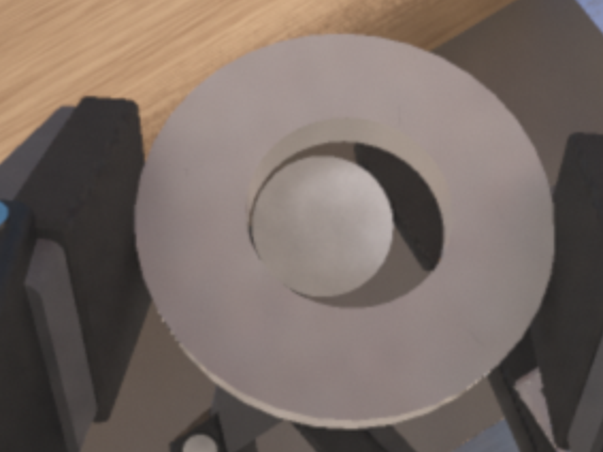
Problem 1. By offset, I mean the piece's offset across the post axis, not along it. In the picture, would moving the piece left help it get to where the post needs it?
Yes
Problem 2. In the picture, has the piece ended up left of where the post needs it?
No
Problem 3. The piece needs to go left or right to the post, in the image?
Left
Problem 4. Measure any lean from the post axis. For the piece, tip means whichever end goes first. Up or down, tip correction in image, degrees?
Up 23°
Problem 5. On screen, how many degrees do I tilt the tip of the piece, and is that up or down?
23°, up
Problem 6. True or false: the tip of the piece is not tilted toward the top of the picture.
True
